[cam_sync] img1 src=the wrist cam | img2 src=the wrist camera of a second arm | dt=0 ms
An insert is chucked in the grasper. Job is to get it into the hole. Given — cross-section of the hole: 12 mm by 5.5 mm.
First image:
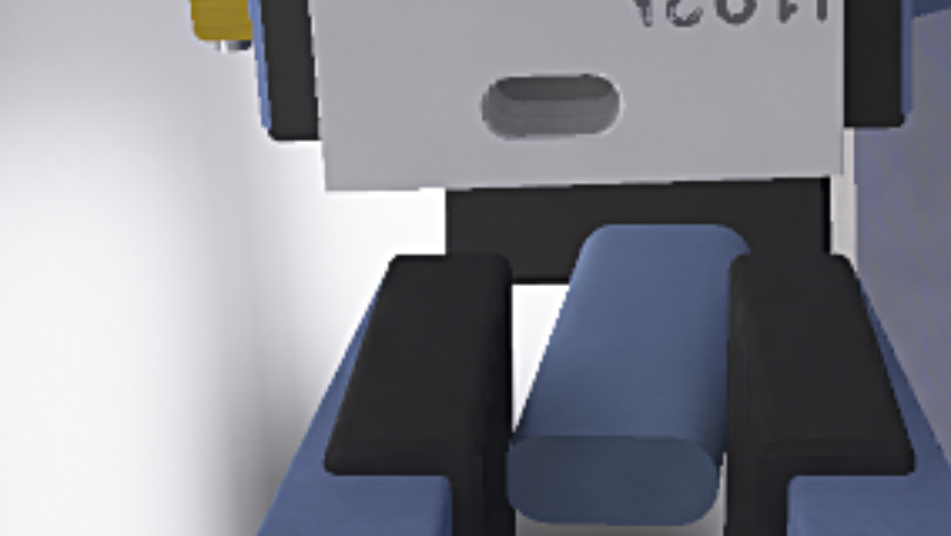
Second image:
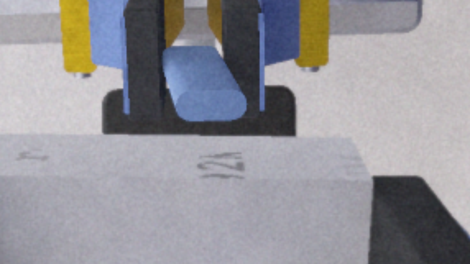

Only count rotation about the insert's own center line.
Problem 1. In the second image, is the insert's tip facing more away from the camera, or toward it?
Toward

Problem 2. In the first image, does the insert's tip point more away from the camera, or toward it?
Away
